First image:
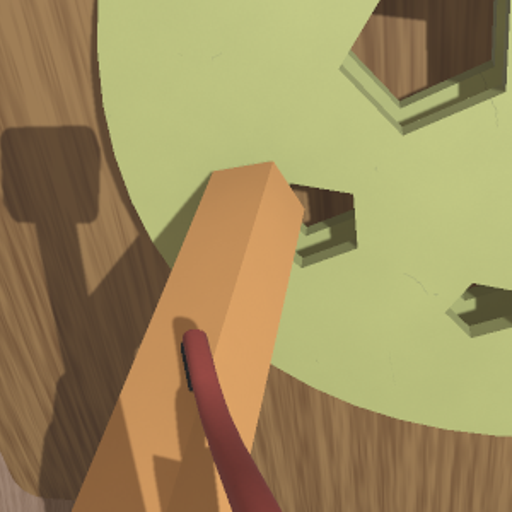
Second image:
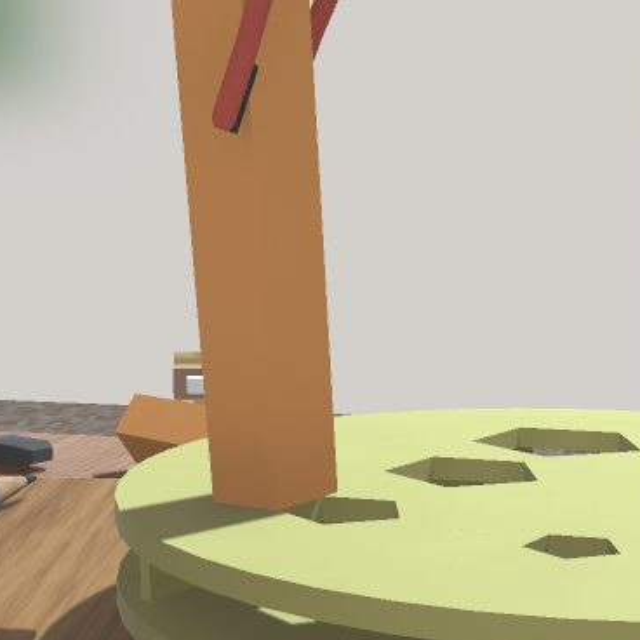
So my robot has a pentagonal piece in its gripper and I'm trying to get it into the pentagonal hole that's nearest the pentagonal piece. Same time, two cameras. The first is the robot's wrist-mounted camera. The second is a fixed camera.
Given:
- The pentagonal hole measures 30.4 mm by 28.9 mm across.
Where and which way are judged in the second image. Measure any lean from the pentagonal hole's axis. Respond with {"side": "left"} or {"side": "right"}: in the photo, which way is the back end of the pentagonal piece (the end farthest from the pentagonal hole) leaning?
{"side": "left"}

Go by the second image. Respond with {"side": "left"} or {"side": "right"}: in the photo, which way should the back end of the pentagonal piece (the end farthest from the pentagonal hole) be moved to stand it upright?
{"side": "right"}

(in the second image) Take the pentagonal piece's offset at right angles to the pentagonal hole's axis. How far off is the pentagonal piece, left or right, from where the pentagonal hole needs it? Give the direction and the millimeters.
16.5 mm left

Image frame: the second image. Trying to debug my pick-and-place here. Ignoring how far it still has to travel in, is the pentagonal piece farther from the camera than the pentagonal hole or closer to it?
Farther

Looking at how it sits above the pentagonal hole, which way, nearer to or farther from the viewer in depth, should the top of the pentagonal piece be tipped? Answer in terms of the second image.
Away from the viewer
